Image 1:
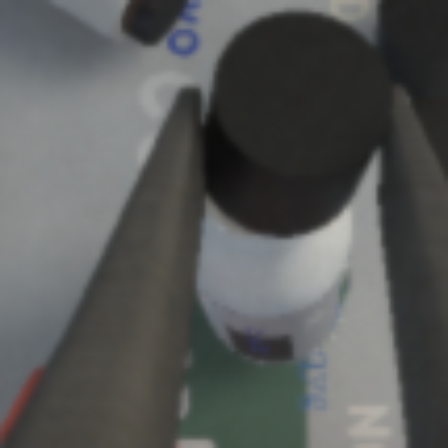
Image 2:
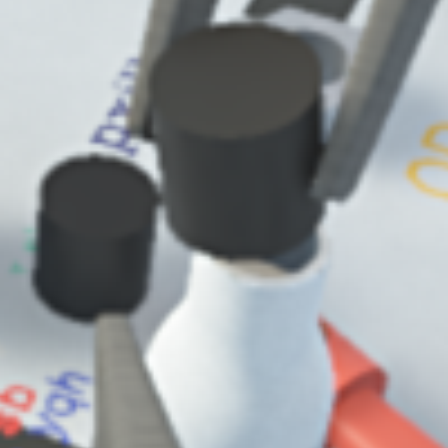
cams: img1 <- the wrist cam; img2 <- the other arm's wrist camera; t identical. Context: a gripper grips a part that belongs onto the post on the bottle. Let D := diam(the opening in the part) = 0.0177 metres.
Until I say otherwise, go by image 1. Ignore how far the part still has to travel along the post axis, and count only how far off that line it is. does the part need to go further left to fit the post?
yes

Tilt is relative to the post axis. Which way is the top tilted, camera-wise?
Away from the camera.

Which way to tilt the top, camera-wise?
Toward the camera.

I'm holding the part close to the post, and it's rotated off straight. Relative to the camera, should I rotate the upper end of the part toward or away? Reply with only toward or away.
toward

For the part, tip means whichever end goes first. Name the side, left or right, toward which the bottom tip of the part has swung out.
left
